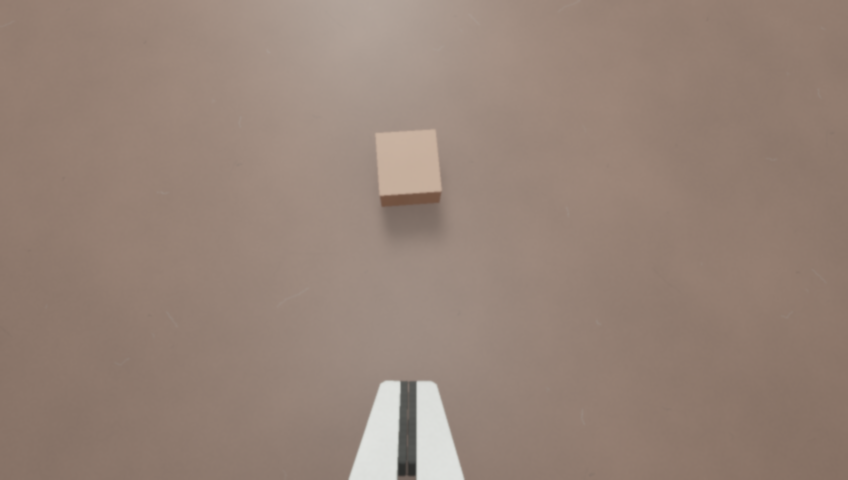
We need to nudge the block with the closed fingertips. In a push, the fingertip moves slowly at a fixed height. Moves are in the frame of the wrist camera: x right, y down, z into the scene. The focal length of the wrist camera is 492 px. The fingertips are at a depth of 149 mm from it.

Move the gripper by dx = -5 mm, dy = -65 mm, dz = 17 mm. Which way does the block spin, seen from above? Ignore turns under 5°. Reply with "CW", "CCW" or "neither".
CW

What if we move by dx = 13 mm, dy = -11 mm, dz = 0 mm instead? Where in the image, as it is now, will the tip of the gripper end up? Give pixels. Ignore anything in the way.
(451, 352)

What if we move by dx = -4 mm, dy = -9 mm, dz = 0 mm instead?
(395, 359)
